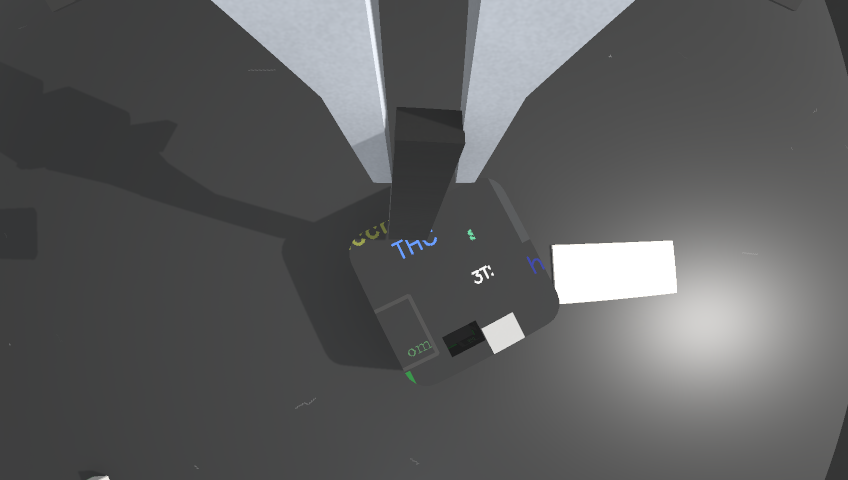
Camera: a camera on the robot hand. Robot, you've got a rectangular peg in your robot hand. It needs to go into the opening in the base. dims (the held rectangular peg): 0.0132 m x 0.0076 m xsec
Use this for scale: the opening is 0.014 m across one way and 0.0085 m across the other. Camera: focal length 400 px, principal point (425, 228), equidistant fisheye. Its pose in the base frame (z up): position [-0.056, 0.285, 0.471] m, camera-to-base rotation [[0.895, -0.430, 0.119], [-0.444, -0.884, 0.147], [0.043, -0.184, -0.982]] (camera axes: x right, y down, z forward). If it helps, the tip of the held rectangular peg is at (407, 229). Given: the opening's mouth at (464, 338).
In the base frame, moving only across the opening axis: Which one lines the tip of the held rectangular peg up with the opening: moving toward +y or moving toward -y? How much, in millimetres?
43.9 mm -y

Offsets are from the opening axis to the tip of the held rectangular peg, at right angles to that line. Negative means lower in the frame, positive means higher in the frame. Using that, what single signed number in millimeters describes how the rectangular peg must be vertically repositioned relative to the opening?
-38.7 mm

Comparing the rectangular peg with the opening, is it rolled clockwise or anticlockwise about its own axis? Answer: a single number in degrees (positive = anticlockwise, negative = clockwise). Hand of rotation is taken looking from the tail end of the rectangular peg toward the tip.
-27

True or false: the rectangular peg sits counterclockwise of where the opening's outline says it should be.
False.

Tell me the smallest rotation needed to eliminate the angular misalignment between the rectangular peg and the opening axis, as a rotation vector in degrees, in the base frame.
[5, -6, 0]

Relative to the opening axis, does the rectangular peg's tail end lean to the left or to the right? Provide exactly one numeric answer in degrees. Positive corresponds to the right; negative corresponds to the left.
4

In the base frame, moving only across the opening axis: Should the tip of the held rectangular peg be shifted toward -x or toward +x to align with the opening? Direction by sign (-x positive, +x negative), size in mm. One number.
-1.5

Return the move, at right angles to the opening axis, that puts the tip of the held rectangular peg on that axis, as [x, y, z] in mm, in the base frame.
[1.5, -43.9, 0.0]

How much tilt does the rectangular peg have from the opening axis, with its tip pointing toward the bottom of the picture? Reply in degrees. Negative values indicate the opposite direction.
7

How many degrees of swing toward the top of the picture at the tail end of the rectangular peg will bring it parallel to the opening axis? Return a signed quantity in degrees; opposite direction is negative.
-7

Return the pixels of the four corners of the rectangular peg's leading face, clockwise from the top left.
(388, 218), (426, 219), (426, 240), (388, 239)

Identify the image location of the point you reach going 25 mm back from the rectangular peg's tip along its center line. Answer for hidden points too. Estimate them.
(413, 202)

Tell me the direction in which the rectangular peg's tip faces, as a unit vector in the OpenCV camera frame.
[-0.10, 0.30, 0.95]

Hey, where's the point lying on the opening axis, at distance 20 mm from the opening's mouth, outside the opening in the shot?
(472, 344)

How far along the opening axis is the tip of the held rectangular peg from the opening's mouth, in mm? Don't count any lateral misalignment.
Can't tell exactly from nearly end-on: about 4 to 20 mm. A side view would settle it.

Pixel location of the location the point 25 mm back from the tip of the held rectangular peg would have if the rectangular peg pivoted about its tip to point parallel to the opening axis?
(407, 213)

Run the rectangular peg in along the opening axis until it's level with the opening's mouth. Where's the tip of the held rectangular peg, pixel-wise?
(407, 235)

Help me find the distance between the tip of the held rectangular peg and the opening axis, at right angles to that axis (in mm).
43.9
